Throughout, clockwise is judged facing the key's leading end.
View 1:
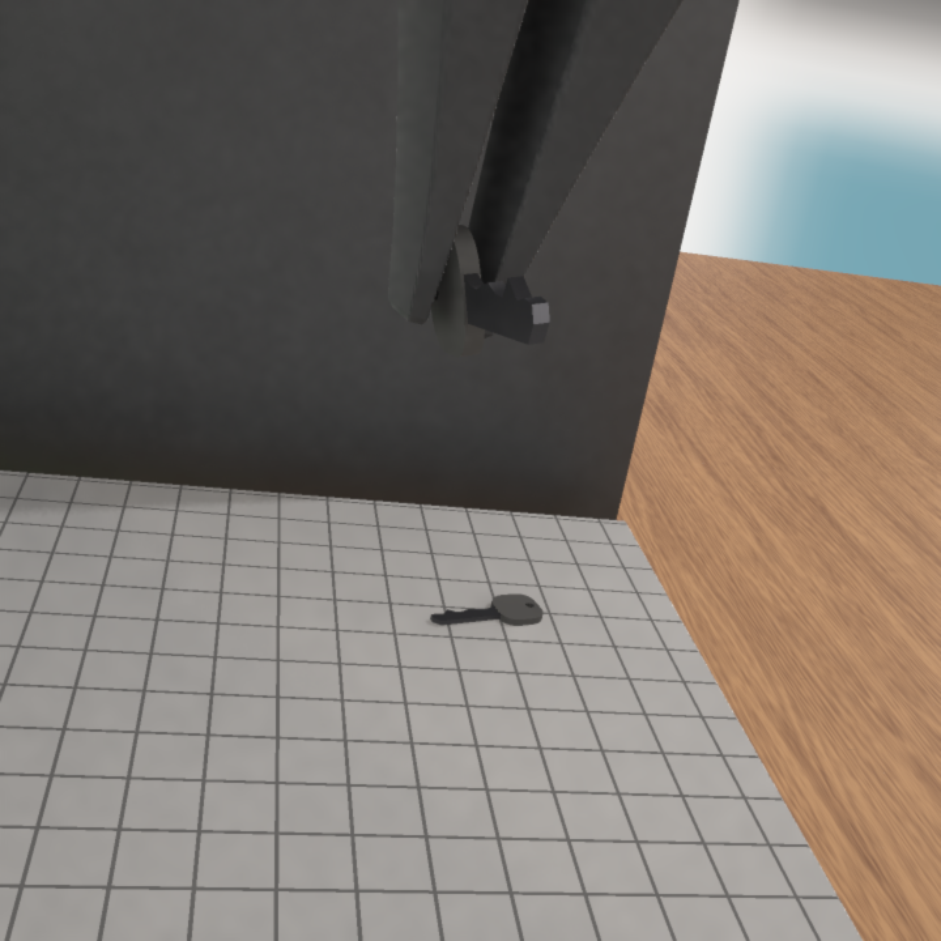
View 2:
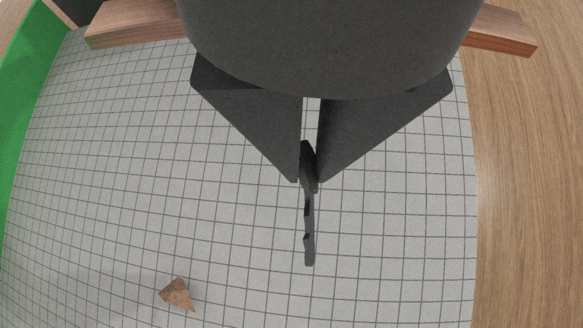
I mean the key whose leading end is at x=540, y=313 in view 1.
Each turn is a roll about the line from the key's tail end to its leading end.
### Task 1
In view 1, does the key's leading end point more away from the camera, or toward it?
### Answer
toward

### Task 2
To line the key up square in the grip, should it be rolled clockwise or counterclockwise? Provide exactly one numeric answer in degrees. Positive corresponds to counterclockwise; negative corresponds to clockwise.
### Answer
-20
